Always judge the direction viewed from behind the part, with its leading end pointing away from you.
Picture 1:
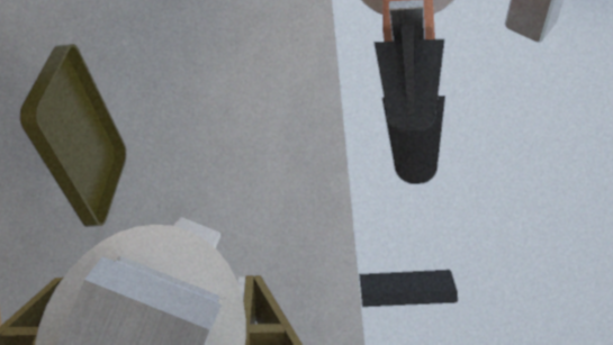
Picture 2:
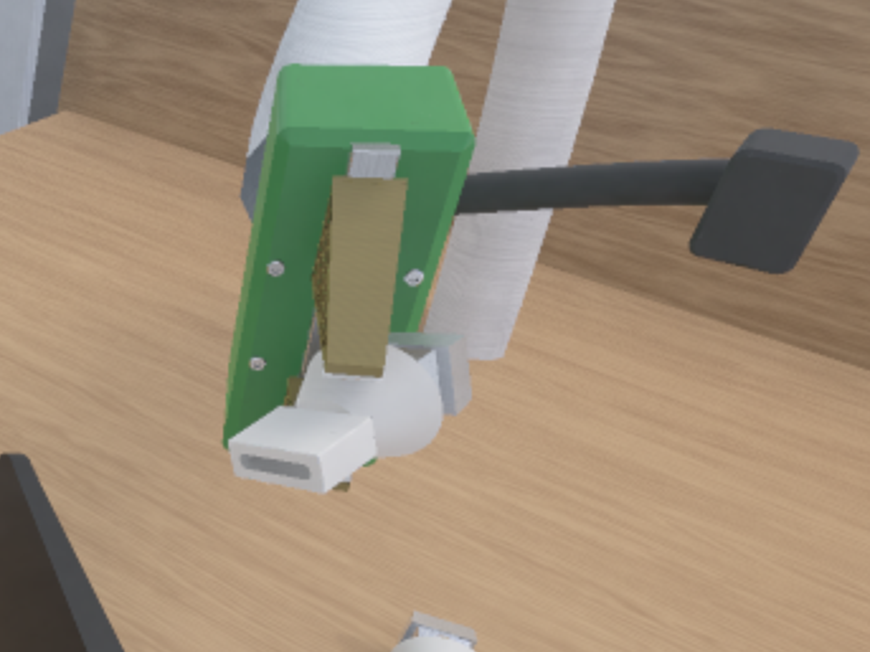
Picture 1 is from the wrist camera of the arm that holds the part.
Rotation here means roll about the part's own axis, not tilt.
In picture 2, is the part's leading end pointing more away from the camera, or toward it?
toward
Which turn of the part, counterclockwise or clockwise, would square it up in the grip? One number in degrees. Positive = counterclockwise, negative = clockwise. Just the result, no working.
+22
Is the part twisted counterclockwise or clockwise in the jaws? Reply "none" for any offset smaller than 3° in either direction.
clockwise
